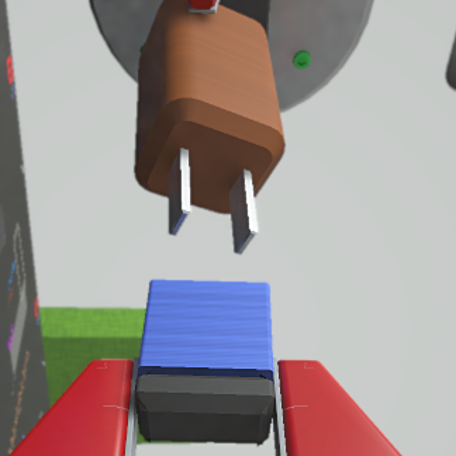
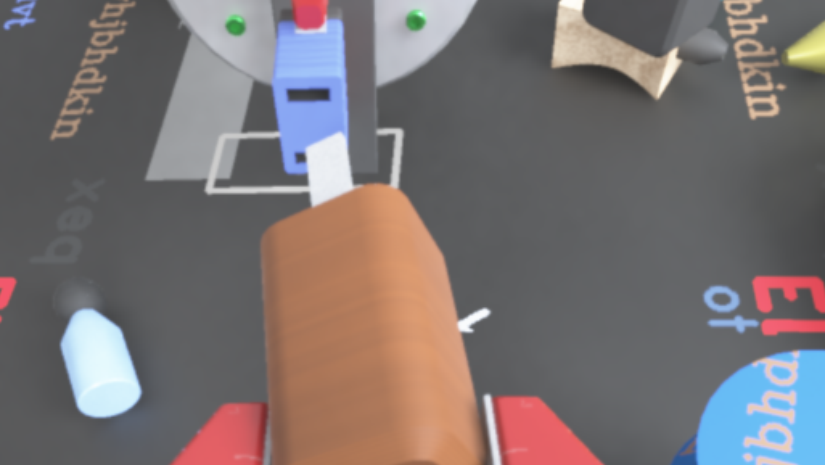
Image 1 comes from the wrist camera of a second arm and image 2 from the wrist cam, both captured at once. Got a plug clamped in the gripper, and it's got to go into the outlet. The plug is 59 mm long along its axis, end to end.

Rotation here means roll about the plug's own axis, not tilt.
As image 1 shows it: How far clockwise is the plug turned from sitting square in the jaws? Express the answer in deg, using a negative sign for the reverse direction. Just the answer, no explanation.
24
